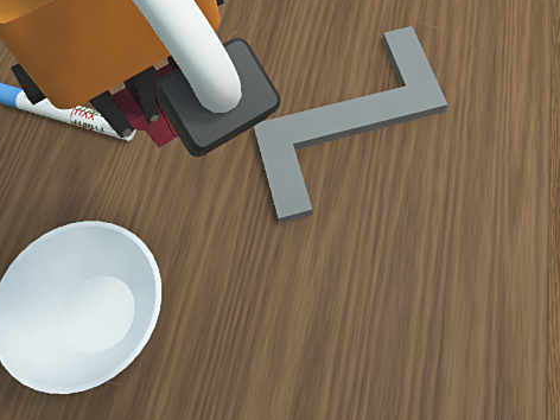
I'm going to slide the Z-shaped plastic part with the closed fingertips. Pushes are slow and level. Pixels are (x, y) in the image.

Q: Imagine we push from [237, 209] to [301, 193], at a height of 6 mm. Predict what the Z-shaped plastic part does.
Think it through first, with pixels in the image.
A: In the image, it goes mostly right.
The center of mass is at [350, 117].
The push's line passes below the center of mass.
Pushing right, below the center of mass, turns it counterclockwise.
Answer: It slides, and turns counterclockwise by about 10° (seen from above).
